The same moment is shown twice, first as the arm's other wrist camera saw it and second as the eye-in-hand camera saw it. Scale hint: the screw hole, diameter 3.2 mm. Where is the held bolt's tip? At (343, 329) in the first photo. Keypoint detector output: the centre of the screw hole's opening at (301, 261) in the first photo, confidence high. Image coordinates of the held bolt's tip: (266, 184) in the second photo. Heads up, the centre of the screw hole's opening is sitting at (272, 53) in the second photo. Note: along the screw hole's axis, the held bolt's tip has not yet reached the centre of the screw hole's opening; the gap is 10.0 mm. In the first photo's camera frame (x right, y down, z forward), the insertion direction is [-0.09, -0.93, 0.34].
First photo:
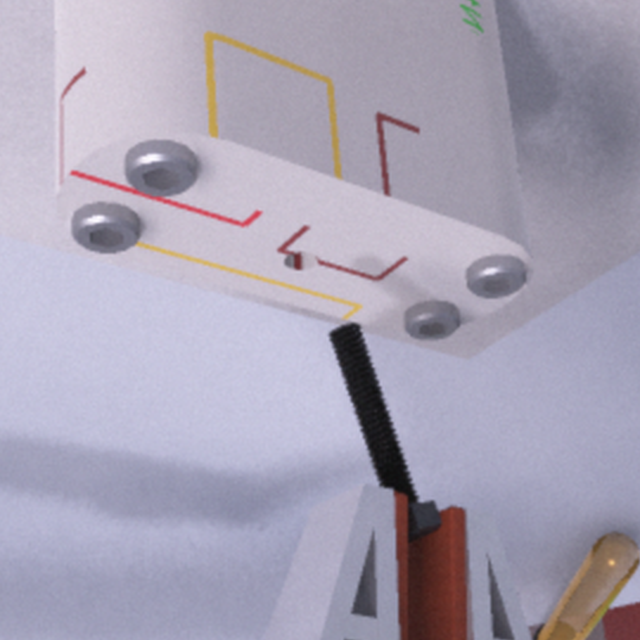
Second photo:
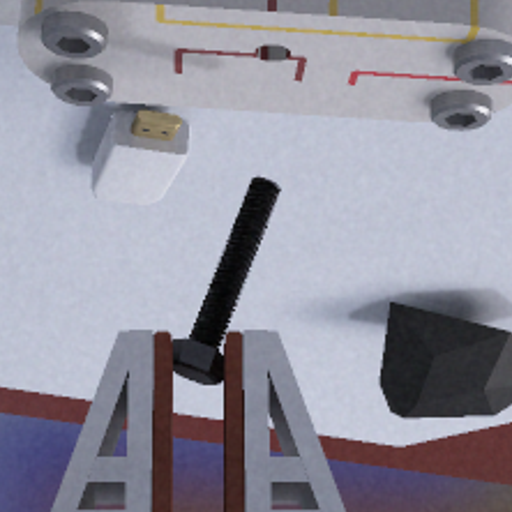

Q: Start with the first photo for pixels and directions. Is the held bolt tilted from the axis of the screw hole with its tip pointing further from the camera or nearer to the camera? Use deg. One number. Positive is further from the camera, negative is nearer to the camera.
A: -11
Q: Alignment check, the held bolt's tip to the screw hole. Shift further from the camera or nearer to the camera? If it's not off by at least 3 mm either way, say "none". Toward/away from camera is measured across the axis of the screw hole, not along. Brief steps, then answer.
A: The first photo: tip at (343, 329), screw hole at (301, 261)
The second photo: tip at (266, 184), screw hole at (272, 53)
Let g be the gap along the axis, d the offset away from the first photo's camera, and s the offset to the right in the first photo
s ≈ 3.3 mm
In the first photo it looks 6.0 mm out along the axis: 0.86 g + 0.51 d - 0.01 s = 6.0
In the second photo it looks 11.6 mm out along the axis: 0.89 g - 0.38 d + 0.25 s = 11.6
Solving: g = 10.0 mm, d = -5.0 mm
=> Further
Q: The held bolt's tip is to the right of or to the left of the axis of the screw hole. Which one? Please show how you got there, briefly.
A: Tip at (343, 329), screw hole at (301, 261)
Gap along the axis ≈ 10.0 mm
Pushed straight in, it lands at (334, 228)
Its miss has a component of 36.1 px to the right
Scale that way ≈ 11.1 px/mm
Offset = 36.1 / 11.1 = 3.3 mm
=> Right
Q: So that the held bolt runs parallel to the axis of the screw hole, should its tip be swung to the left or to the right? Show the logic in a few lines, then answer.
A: Tip at (343, 329)
10 mm back along its center line: (380, 437)
If it were straight, that would be at (353, 436)
The difference has a component of 27.6 px to the right
At about 11.91 px/mm, that's 27.6 / 11.91 = 2.3 mm
Its back end leans asin(2.3 / 10) = 13° that way, so its tip points to the left
=> Right
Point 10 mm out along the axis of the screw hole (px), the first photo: (308, 358)
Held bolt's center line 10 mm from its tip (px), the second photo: (227, 282)
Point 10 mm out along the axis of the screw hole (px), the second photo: (267, 159)
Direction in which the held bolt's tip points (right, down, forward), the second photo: [0.36, -0.90, 0.25]
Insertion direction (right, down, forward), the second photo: [0.06, -0.97, 0.25]
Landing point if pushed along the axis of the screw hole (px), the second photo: (271, 83)
